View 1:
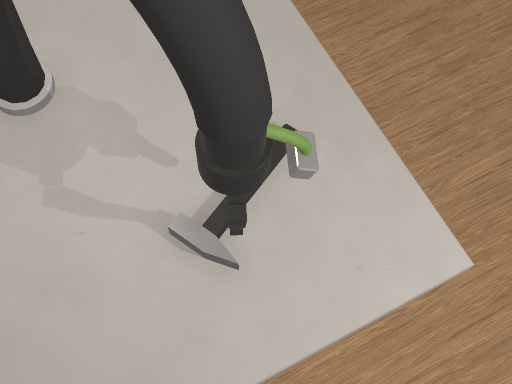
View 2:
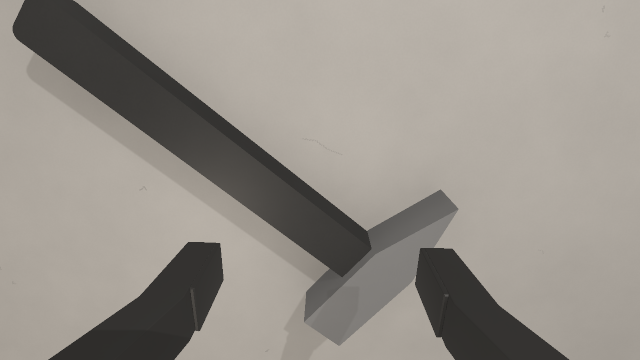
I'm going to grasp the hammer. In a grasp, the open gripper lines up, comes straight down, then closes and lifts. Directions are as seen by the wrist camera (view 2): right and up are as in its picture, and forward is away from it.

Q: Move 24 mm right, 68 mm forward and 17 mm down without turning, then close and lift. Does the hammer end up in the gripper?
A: Yes.
